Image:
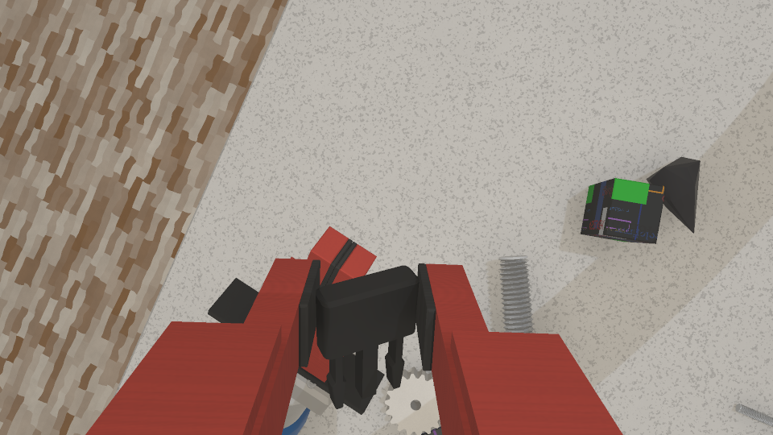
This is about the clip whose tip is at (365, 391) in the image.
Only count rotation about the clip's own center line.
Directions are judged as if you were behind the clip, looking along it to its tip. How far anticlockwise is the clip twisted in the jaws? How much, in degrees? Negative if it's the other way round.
26

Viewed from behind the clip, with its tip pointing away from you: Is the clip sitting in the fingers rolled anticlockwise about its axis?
yes

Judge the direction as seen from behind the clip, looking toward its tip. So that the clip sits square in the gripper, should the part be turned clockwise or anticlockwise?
clockwise

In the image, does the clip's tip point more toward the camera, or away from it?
away

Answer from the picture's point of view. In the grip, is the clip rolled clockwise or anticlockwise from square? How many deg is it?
anticlockwise, 26 degrees
